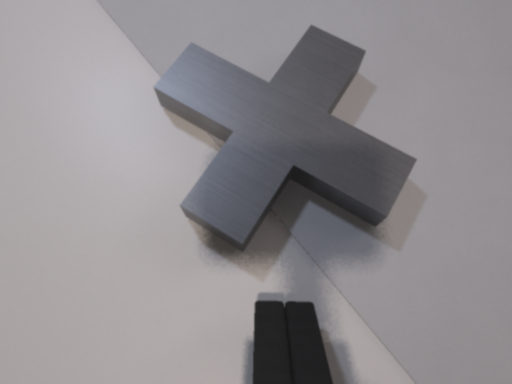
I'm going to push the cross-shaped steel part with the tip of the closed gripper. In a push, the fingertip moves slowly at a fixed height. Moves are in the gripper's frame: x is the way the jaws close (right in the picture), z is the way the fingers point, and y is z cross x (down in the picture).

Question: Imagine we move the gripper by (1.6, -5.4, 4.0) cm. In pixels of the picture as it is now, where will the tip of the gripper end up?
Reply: (325, 139)

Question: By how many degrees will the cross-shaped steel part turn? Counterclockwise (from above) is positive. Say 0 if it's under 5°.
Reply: 26
